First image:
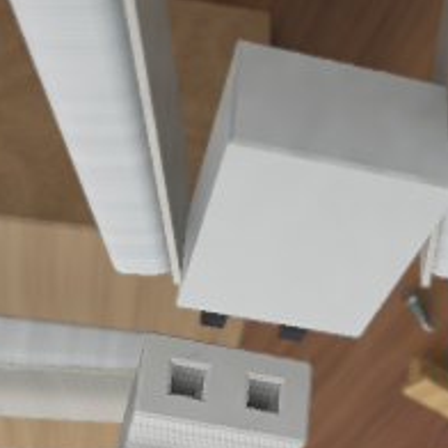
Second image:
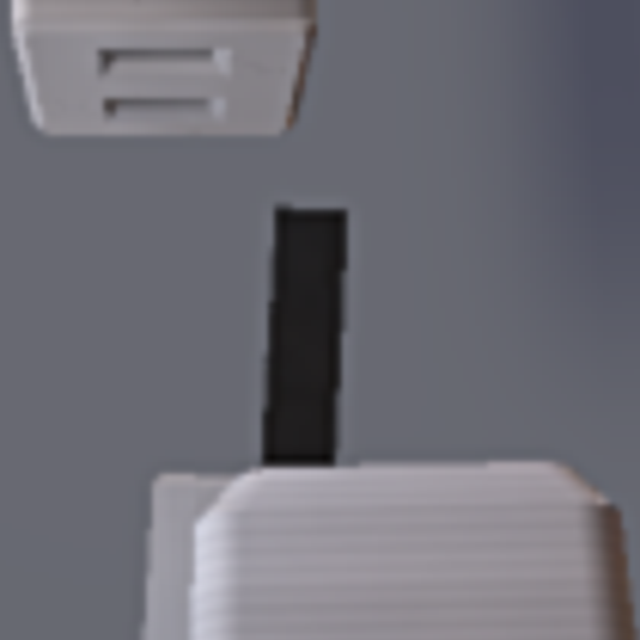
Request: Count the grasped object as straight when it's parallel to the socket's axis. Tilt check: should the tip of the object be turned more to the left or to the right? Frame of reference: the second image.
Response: left
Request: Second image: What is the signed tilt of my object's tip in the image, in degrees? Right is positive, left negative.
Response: 4°
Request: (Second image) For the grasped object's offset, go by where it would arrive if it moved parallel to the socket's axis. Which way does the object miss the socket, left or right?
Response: right
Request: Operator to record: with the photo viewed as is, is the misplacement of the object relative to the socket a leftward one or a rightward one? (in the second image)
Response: Rightward
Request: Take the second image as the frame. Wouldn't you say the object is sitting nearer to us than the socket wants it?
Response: No
